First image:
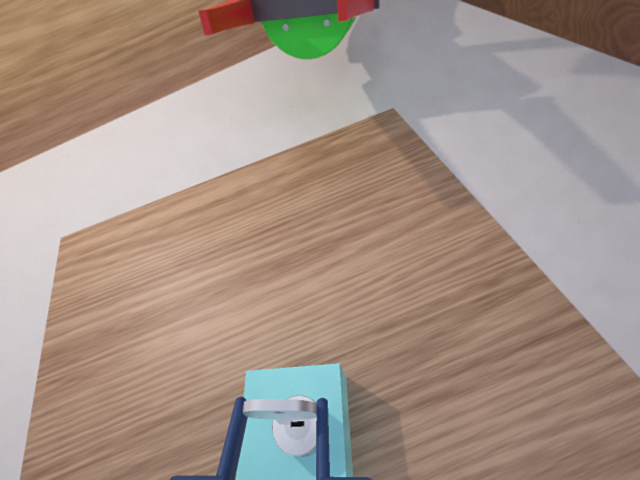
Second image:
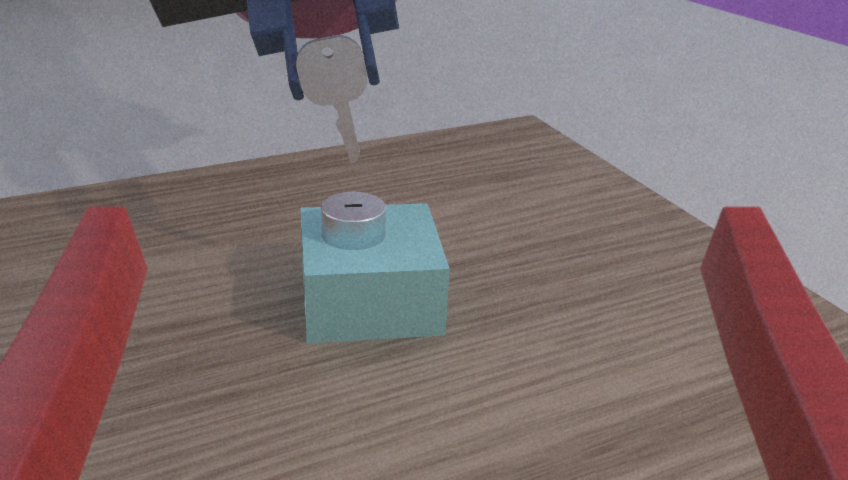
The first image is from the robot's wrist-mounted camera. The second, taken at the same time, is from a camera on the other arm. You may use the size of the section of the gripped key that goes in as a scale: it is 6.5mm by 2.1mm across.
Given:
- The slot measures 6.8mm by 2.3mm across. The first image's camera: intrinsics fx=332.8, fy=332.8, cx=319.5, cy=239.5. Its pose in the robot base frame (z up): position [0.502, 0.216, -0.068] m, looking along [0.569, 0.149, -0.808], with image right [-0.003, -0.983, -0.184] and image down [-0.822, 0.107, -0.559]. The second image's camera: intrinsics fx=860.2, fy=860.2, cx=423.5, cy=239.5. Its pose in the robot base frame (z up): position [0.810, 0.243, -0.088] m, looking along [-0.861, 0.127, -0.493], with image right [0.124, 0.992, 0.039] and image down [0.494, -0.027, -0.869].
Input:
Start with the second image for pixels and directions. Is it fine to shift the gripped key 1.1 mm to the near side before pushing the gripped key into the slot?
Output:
No. Tilt the gripped key's rear end 12° right, pivoting on its leading end. Roll it 2° counterclockwise, as seen from its rear end. Then make that move, and slide it straight in.
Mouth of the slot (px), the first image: (297, 424)
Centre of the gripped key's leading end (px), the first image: (287, 422)
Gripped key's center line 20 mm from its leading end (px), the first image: (284, 416)
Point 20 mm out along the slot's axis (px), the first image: (286, 418)
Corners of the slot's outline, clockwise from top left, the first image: (290, 421), (304, 420), (304, 426), (290, 427)
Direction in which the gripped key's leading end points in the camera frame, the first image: [-0.02, 0.56, 0.83]
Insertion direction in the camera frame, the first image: [0.18, 0.56, 0.81]
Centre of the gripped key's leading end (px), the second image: (353, 161)
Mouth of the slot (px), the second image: (353, 205)
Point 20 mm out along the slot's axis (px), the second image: (353, 157)
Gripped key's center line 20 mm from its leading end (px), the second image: (341, 111)
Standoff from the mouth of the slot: 17.7 mm
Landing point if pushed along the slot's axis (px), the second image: (353, 204)
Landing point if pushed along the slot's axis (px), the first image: (297, 426)
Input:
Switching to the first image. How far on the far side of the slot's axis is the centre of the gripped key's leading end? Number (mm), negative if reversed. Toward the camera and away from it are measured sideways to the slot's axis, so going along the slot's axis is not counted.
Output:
-0.4
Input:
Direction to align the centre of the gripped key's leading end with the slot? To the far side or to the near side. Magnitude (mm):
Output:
0.4 mm to the far side
